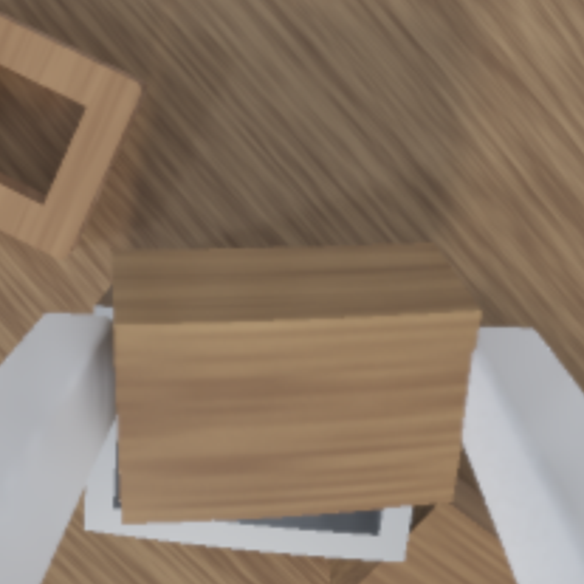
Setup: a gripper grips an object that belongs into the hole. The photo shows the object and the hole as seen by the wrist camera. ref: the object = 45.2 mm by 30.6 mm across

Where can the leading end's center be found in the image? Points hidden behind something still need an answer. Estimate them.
(272, 343)

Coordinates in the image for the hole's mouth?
(253, 442)

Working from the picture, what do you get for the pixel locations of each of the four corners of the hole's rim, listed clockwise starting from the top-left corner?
(122, 338), (402, 367), (379, 535), (112, 508)

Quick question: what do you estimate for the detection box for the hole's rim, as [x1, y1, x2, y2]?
[112, 338, 402, 535]

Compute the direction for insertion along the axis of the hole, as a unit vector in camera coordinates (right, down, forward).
[-0.02, -0.07, 1.00]

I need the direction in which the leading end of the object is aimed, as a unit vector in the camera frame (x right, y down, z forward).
[-0.19, -0.31, 0.93]

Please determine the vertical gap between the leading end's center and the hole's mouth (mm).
18.3

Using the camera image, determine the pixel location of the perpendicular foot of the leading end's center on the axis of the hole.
(249, 487)

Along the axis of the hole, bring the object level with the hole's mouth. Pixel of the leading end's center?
(274, 310)

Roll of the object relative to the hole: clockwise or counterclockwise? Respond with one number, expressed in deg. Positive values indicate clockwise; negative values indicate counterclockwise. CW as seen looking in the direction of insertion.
-4

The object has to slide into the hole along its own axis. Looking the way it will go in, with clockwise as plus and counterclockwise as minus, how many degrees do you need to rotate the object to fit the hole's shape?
+4°

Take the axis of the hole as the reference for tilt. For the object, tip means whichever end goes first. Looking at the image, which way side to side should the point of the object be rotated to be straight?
Right

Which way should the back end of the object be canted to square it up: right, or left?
It should be canted left.

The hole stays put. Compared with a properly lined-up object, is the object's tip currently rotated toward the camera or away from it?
The tip is rotated 13° toward the camera.

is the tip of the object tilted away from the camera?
no

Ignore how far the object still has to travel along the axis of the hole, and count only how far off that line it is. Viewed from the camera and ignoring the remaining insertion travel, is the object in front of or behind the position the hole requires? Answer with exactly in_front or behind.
in_front
